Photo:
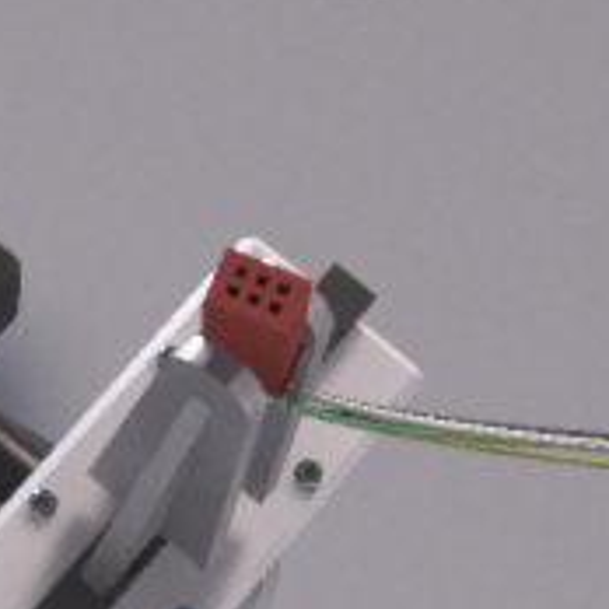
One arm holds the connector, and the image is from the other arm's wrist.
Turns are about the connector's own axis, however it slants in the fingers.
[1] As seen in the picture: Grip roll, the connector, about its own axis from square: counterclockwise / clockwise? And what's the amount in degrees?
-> 15 degrees counterclockwise
